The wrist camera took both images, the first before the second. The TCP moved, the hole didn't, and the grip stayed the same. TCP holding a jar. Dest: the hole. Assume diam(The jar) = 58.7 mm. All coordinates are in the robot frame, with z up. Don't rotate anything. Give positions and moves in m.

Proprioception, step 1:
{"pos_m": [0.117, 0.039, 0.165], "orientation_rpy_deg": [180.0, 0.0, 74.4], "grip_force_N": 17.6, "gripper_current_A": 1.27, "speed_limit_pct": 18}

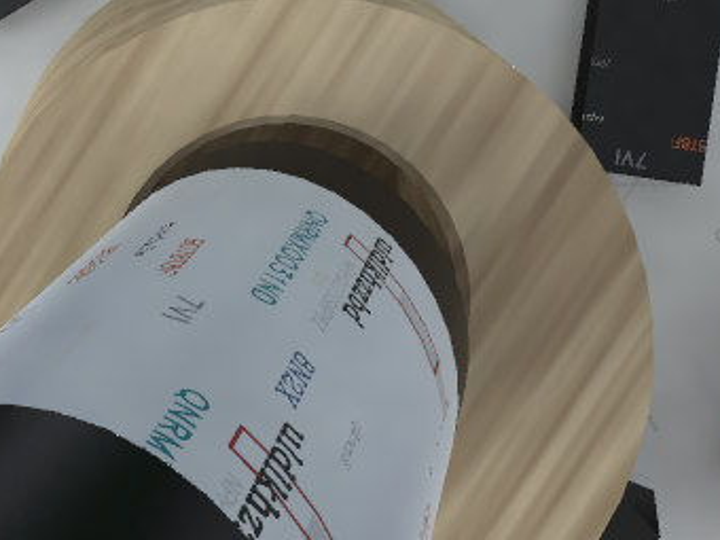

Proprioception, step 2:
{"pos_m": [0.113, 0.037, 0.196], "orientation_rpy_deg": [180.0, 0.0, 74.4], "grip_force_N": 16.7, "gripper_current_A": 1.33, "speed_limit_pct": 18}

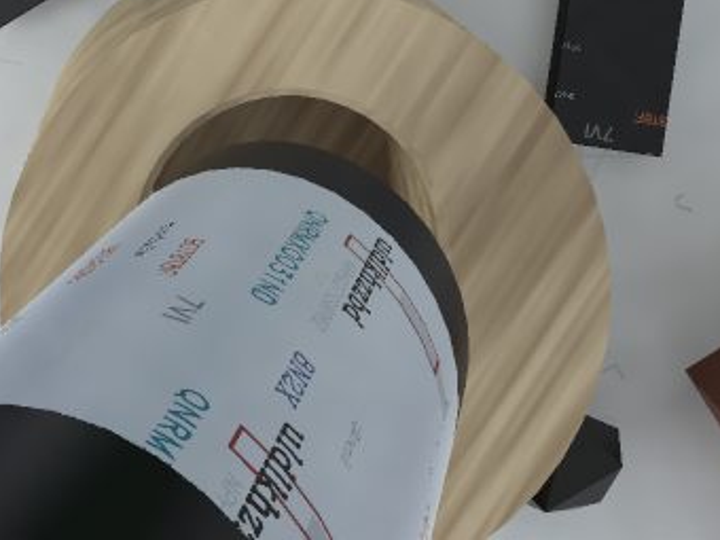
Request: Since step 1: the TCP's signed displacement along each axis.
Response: [-0.004, -0.002, 0.031]
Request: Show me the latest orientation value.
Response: [180.0, 0.0, 74.4]
